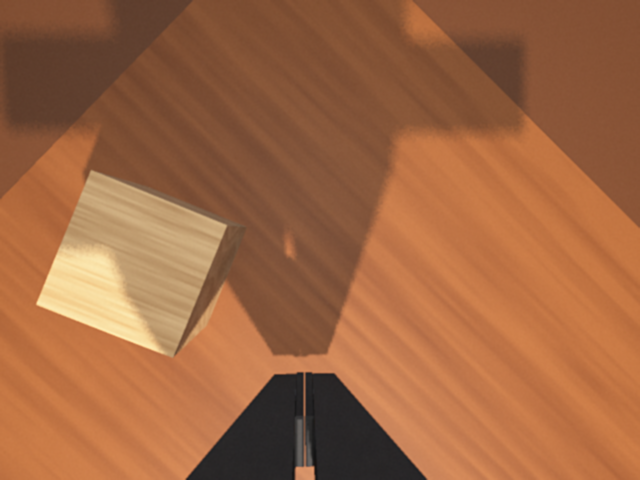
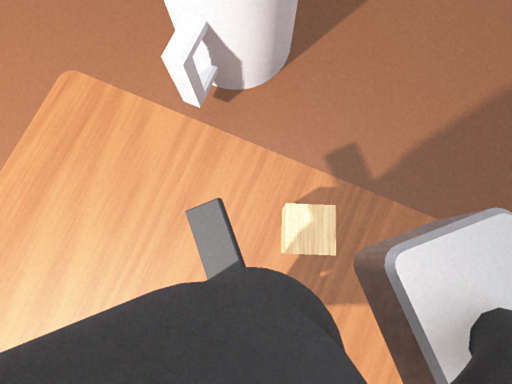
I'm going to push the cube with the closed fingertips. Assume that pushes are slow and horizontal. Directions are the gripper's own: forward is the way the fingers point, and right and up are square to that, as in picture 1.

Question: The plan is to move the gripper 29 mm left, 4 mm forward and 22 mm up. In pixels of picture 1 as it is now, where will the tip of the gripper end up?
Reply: (182, 304)

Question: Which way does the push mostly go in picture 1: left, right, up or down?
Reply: left

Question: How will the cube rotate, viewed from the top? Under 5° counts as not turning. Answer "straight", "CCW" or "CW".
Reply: CW
